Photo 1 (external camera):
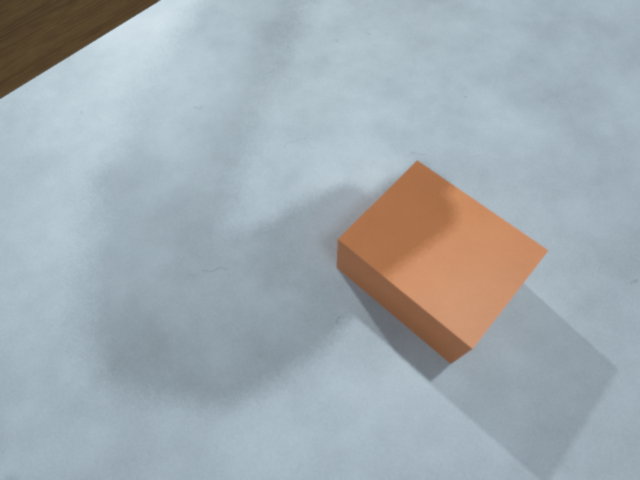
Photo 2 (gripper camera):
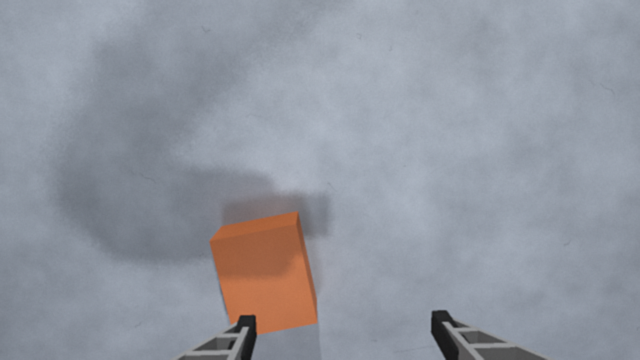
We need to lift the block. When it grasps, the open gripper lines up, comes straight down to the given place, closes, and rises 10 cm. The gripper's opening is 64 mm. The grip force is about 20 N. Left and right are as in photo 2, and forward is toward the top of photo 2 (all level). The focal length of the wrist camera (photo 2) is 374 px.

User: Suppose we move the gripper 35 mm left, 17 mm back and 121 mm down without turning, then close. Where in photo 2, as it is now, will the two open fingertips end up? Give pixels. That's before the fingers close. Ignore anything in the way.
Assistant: (232, 252) and (325, 250)

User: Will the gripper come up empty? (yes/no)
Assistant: yes
